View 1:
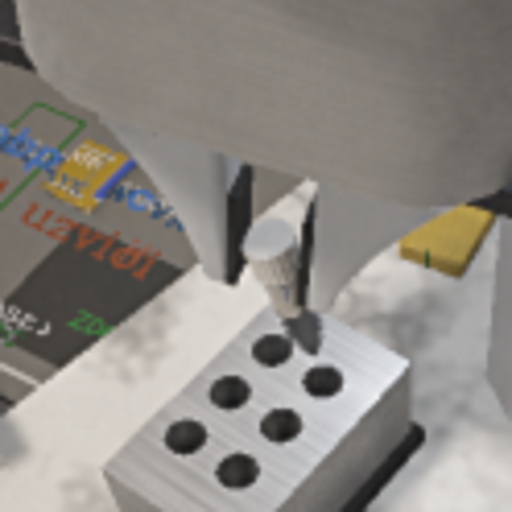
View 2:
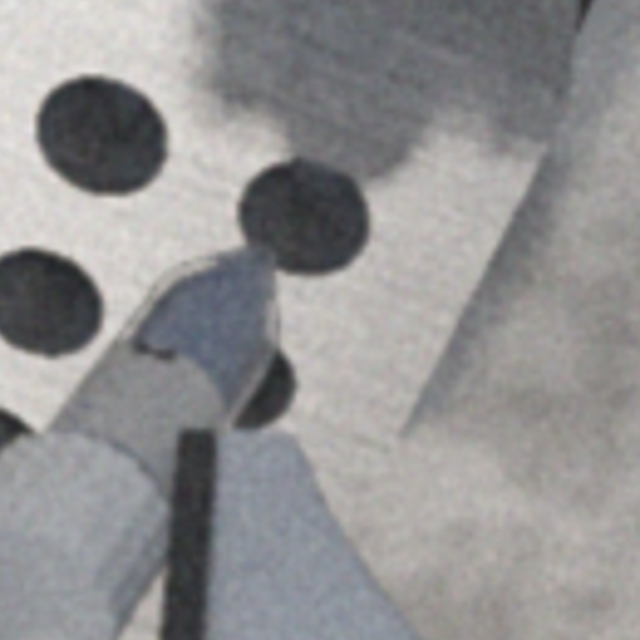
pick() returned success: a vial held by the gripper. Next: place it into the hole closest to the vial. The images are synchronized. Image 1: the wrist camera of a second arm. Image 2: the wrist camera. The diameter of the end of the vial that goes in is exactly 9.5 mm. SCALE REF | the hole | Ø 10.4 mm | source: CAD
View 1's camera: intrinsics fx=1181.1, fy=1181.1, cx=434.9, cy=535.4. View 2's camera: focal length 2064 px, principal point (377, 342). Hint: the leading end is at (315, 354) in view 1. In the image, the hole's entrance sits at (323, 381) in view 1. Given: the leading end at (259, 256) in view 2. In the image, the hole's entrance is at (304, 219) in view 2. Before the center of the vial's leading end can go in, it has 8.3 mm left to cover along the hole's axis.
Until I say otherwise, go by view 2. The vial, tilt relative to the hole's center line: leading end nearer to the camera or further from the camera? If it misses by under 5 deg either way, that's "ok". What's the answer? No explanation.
ok
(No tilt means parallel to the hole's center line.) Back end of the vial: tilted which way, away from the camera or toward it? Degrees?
Away from the camera, 4°
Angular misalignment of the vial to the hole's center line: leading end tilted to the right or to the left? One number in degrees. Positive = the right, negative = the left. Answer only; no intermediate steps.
+10
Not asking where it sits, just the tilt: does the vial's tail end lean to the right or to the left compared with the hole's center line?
Left
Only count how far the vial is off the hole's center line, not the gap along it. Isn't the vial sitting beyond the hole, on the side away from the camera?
No
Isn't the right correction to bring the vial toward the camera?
No
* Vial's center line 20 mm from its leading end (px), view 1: (292, 298)
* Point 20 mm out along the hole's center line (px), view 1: (317, 330)
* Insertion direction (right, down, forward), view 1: [-0.02, 0.48, 0.88]
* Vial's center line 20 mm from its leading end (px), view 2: (150, 414)
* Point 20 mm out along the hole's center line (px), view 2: (260, 367)
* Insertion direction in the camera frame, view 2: [0.12, -0.55, 0.83]
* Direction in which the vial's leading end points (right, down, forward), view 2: [0.30, -0.54, 0.79]
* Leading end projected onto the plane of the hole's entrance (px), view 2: (277, 199)
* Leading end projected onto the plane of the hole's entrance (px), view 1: (317, 374)
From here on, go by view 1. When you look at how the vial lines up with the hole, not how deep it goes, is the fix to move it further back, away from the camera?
No
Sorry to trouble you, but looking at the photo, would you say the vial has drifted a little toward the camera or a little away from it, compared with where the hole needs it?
away
